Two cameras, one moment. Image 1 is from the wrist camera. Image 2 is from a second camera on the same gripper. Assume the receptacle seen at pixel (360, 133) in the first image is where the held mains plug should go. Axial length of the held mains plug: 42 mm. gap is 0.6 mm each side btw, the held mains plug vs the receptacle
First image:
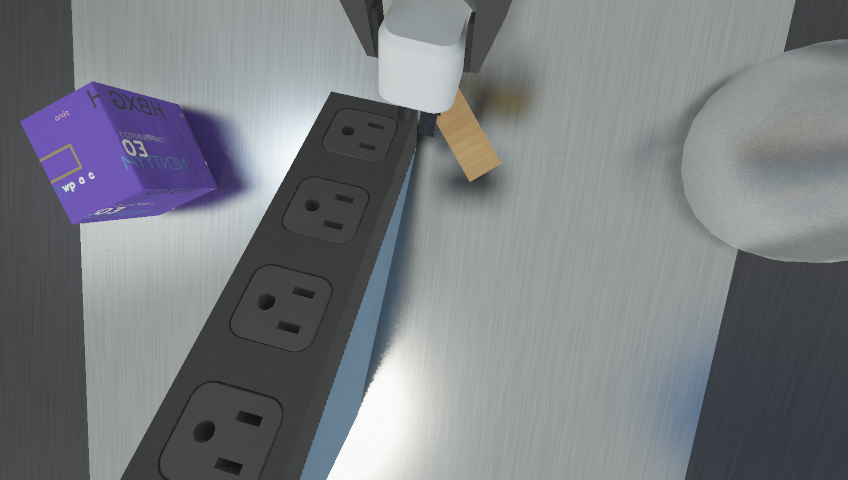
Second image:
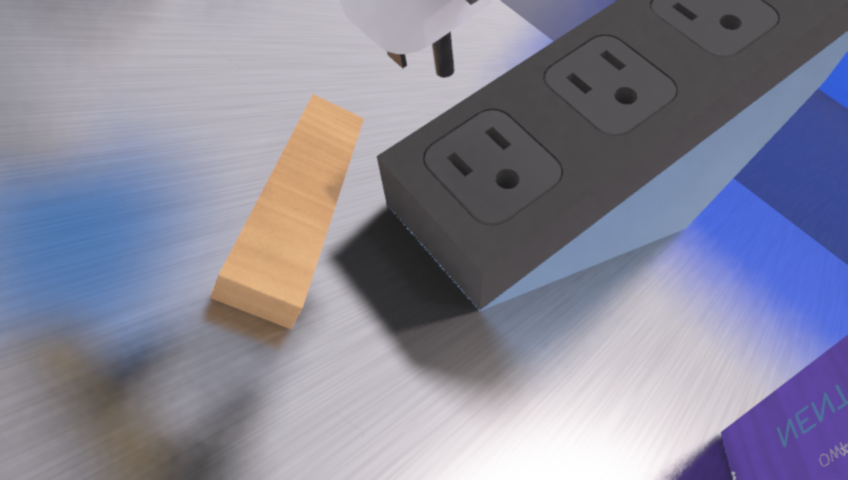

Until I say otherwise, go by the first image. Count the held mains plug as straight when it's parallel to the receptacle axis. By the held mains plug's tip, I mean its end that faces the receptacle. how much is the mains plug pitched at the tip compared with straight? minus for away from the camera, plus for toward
+2°
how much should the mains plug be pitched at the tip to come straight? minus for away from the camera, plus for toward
-2°
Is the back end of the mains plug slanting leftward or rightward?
It slants rightward.
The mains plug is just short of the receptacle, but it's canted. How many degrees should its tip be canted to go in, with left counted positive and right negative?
-3°
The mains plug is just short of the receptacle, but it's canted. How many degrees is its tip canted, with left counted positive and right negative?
+3°
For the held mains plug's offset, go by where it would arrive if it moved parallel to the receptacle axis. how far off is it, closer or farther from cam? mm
closer, 9 mm
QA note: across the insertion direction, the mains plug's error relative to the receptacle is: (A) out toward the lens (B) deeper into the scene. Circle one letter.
A
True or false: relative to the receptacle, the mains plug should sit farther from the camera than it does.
True
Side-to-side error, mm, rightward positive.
24 mm
